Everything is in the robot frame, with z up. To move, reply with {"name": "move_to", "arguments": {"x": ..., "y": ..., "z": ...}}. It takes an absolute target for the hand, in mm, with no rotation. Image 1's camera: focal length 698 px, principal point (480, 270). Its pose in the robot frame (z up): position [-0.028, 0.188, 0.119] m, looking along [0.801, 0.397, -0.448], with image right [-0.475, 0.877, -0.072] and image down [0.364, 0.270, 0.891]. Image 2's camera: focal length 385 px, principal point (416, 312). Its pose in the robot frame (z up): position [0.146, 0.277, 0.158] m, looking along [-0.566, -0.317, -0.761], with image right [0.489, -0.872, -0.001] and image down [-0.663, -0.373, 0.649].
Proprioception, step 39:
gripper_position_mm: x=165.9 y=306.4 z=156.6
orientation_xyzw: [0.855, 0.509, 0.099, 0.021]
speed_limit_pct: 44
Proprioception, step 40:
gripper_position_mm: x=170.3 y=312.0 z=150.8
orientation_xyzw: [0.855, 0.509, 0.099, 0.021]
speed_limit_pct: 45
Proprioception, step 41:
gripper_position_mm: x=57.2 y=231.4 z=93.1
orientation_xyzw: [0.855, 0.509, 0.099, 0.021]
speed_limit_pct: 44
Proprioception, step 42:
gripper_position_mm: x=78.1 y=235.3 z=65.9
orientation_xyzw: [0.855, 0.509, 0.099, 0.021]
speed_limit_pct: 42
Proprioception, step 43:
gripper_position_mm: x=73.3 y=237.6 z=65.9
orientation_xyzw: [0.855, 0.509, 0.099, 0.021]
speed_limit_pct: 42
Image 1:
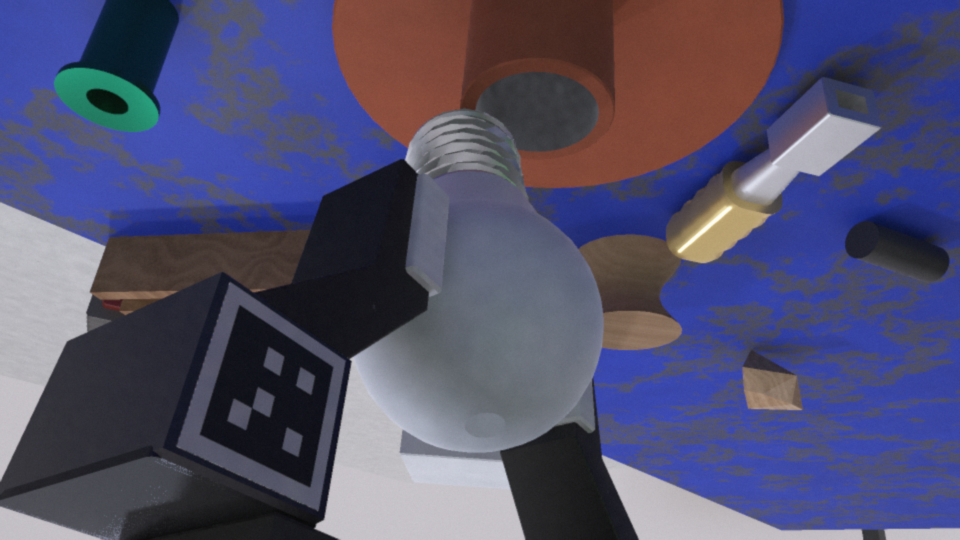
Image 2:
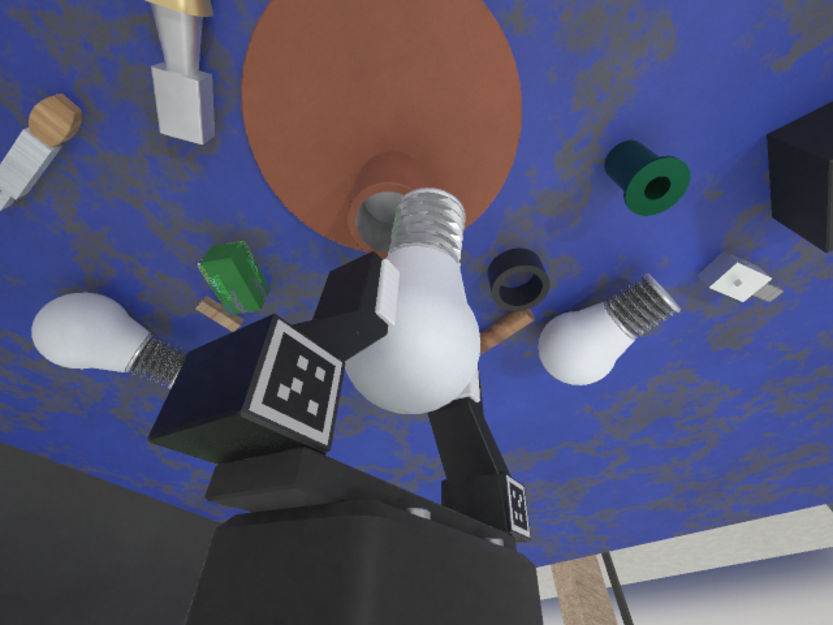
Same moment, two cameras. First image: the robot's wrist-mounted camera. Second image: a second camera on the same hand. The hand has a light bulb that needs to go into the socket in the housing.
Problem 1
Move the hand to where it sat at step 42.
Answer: {"name": "move_to", "arguments": {"x": 78.1, "y": 235.3, "z": 65.9}}

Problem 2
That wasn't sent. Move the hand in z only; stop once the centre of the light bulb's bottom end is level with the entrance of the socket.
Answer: {"name": "move_to", "arguments": {"x": 73.3, "y": 237.6, "z": 59.7}}
